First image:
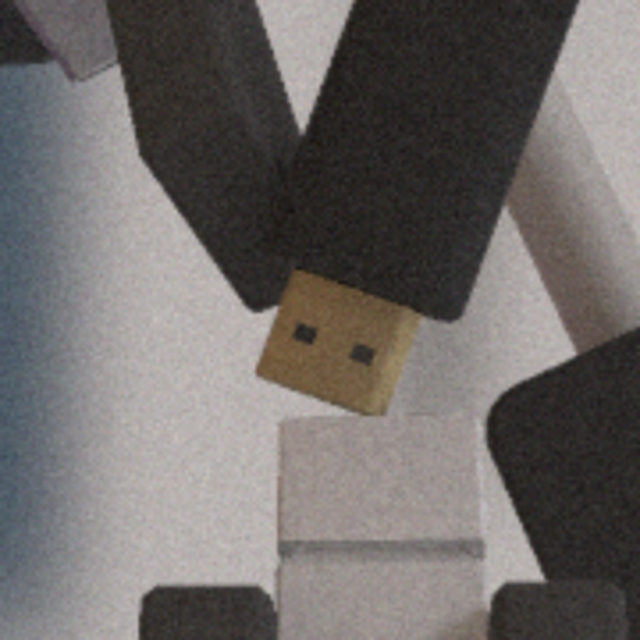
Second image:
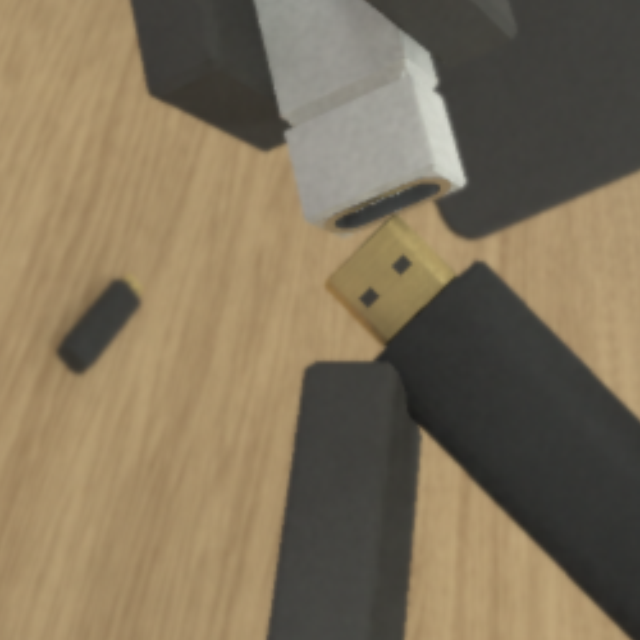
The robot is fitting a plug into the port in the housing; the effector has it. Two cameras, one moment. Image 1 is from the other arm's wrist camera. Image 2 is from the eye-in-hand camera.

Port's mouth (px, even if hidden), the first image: [380, 436]
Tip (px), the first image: [317, 399]
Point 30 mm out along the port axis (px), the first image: [375, 44]
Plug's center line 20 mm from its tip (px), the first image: [435, 84]
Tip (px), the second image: [359, 248]
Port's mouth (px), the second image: [387, 205]
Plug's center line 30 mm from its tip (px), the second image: [626, 520]
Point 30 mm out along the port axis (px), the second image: [487, 593]
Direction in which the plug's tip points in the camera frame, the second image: [-0.70, -0.71, -0.03]
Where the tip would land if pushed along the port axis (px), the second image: [353, 226]
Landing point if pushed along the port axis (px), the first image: [317, 428]
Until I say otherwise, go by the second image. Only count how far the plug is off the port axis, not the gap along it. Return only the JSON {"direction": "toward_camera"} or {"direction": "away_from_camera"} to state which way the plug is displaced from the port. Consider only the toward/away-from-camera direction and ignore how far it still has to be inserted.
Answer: {"direction": "away_from_camera"}
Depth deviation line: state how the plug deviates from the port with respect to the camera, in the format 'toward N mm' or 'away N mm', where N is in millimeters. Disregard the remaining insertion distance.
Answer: away 2 mm
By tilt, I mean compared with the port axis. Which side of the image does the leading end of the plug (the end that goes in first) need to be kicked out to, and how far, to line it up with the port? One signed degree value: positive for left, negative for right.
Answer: -30.1°
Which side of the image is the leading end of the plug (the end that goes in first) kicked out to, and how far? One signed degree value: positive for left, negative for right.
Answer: 30.1°
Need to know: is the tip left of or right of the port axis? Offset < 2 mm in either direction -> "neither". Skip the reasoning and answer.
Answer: Left
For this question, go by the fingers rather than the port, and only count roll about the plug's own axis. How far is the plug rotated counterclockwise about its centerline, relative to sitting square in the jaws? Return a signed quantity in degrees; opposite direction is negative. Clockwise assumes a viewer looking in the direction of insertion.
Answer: +3.0
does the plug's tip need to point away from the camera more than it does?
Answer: yes
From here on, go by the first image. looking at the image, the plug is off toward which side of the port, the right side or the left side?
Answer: the left side
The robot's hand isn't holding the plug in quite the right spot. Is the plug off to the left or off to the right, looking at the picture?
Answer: It's off to the left.
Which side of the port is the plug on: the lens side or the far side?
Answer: the lens side
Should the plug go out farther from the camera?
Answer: Yes
